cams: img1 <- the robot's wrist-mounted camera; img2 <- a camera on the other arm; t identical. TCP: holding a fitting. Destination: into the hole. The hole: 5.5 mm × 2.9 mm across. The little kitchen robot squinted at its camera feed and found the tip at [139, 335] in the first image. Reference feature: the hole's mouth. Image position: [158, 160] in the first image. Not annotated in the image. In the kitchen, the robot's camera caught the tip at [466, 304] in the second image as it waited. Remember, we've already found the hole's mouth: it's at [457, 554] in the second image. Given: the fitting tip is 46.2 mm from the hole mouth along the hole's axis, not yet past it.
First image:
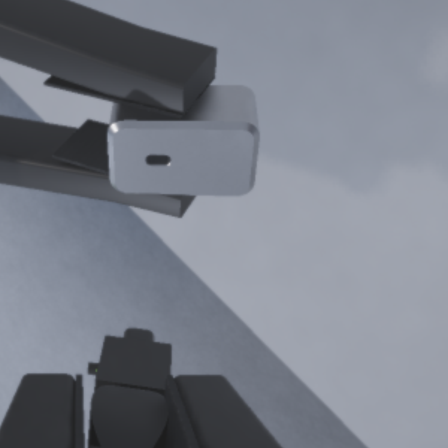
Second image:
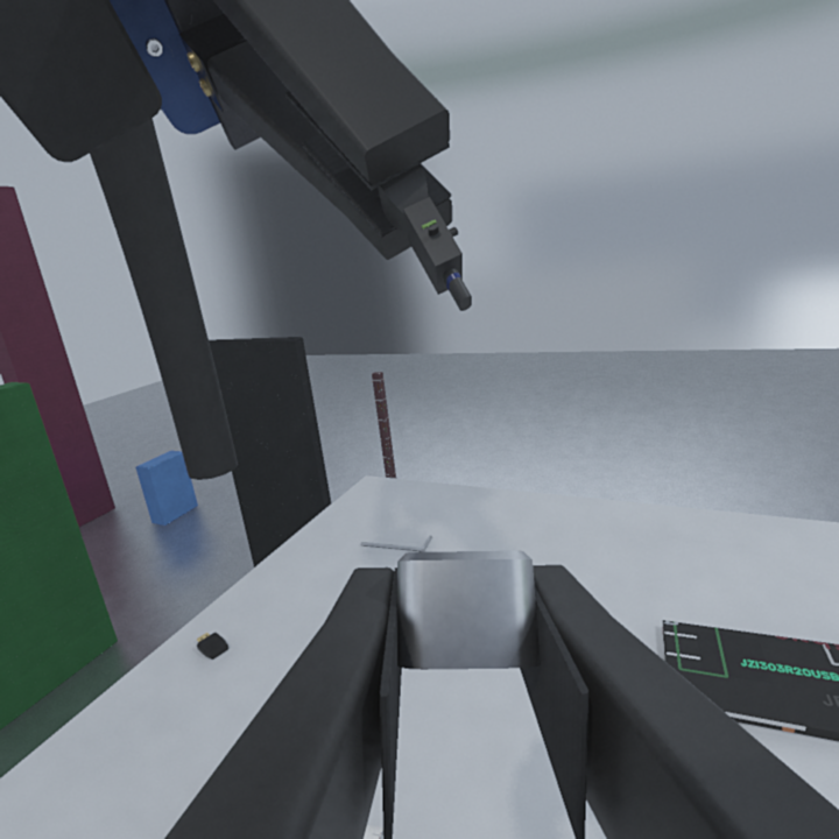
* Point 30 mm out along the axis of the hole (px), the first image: [151, 256]
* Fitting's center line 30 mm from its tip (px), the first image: [126, 439]
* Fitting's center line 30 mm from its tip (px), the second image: [399, 187]
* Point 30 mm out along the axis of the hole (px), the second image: [452, 386]
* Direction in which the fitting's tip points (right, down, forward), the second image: [0.43, 0.86, -0.27]
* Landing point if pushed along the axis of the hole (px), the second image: [476, 553]
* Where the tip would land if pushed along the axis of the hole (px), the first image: [152, 171]
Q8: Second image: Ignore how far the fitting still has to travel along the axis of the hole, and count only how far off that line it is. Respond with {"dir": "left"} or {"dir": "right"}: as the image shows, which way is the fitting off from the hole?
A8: {"dir": "right"}
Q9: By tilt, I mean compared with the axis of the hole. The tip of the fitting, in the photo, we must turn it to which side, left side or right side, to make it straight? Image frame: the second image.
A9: left
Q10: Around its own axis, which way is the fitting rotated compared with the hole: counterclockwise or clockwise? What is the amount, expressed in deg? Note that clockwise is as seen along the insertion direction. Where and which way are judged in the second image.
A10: Clockwise, 4°
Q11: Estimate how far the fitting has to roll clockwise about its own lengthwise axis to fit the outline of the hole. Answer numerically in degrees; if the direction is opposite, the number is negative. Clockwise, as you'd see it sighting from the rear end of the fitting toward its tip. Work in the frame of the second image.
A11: -4
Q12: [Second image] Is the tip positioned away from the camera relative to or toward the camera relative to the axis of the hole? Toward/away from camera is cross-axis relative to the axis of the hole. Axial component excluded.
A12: Toward
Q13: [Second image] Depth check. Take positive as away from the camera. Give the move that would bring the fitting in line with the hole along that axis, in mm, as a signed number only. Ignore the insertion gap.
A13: +1.1
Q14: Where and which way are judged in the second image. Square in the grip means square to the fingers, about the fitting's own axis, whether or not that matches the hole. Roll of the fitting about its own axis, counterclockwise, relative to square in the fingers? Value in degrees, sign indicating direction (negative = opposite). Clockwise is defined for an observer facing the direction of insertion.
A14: -4
